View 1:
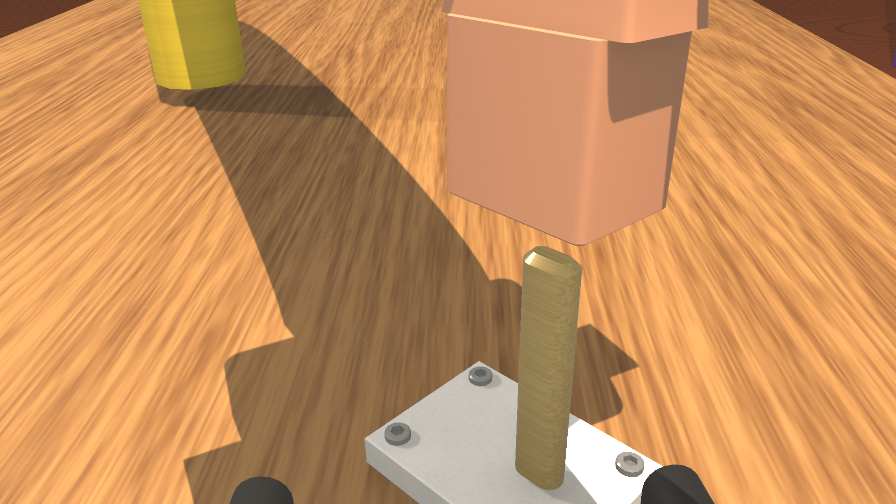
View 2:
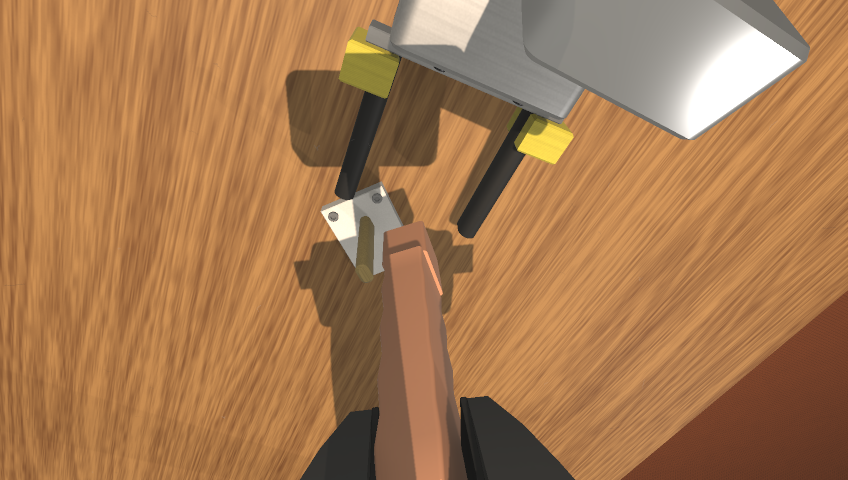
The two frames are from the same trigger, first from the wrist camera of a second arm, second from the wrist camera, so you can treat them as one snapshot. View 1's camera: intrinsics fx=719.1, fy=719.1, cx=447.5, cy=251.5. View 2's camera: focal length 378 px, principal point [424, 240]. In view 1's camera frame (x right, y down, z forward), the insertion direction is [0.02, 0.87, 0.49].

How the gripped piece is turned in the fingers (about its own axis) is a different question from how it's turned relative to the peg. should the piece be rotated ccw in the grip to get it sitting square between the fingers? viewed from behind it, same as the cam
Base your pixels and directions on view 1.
no

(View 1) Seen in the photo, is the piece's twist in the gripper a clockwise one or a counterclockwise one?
It's a counterclockwise twist.

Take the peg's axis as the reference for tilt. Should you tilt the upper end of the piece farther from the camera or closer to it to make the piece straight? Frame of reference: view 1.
closer

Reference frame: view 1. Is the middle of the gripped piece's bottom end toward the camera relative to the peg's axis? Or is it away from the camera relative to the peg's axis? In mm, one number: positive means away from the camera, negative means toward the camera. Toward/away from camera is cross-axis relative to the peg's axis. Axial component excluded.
-38

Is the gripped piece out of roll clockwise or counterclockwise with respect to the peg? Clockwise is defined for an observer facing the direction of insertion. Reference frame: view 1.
clockwise

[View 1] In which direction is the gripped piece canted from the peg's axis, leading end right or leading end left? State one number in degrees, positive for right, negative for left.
-0.7
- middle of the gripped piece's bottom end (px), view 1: [553, 199]
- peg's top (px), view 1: [552, 254]
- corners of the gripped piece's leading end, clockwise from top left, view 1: [442, 191], [533, 162], [669, 208], [579, 249]
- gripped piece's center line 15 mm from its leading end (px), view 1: [563, 64]
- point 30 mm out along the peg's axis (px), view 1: [563, 88]
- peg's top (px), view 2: [364, 275]
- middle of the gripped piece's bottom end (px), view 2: [411, 247]
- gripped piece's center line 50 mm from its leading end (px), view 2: [418, 350]
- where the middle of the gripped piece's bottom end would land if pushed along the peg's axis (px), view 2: [406, 213]
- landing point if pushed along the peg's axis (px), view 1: [541, 397]
